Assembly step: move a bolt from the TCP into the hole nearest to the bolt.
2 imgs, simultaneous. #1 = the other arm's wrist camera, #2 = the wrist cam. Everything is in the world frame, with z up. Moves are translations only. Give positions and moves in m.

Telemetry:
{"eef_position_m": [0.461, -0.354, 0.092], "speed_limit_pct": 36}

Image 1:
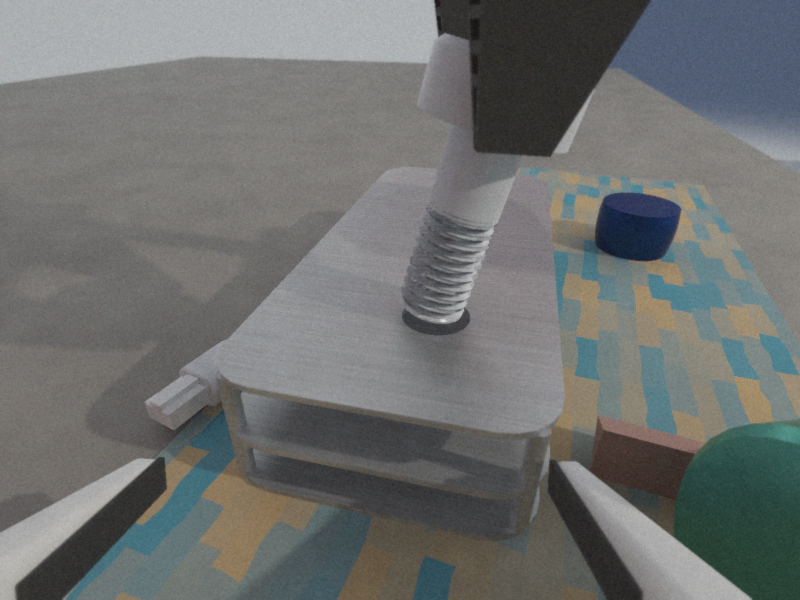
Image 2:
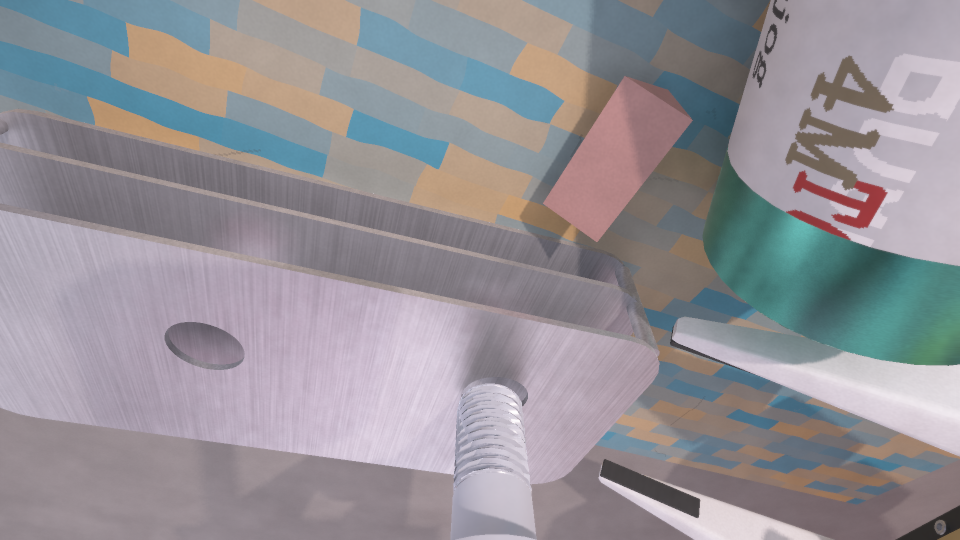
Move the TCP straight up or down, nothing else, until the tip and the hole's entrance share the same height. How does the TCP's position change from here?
[0.000, 0.000, -0.002]
